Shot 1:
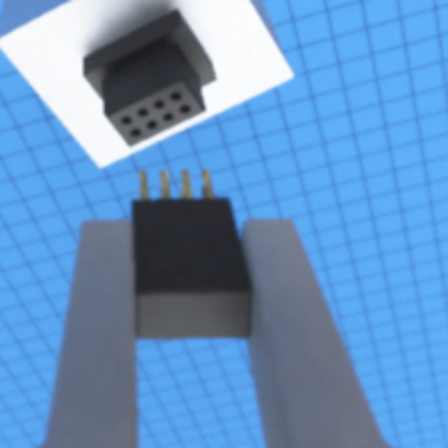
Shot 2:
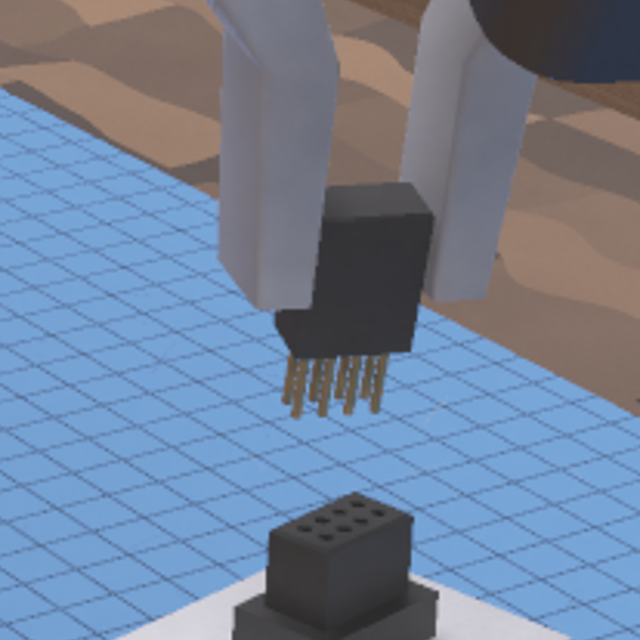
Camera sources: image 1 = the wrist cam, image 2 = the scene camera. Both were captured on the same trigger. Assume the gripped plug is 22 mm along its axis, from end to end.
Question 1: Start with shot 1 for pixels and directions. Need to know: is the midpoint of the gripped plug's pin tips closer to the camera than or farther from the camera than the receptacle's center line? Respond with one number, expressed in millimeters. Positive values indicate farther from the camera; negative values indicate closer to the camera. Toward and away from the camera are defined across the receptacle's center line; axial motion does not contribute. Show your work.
Shot 1: leading end at (174, 181), receptacle at (155, 115)
Shot 2: leading end at (330, 406), receptacle at (341, 520)
Let g be the gap along the axis, d the offset away from shot 1's camera, and s the offset to the right in shot 1
s ≈ 1.1 mm
In shot 1 it looks 8.3 mm out along the axis: 0.65 g + 0.76 d - 0.01 s = 8.3
In shot 2 it looks 10.3 mm out along the axis: 0.91 g + 0.37 d - 0.21 s = 10.3
Solving: g = 10.9 mm, d = 1.6 mm
=> 1.6
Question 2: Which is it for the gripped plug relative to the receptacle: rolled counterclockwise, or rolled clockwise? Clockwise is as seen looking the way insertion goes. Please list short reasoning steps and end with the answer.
Across its leading end, its midline runs from (139, 182) to (208, 181)
Matched to the receptacle, that would run from (144, 196) to (203, 166)
So it's rolled about 30° clockwise
=> clockwise
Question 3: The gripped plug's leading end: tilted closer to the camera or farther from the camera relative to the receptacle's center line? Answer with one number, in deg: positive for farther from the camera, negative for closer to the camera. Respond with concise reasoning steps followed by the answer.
If it were straight, the gripped plug would be seen about 45° from end-on
It's seen about 35° from end-on
Its rear end leans 45 - 35 = 10° closer to the camera, so its leading end points farther from the camera
=> 10
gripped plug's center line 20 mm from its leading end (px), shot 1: (192, 303)
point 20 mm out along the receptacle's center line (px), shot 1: (171, 232)
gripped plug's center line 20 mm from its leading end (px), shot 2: (362, 217)
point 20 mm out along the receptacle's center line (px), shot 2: (354, 319)
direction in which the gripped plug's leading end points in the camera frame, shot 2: [-0.09, 0.84, 0.54]
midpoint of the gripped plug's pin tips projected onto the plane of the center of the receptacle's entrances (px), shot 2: (323, 515)
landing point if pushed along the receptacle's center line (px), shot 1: (165, 122)
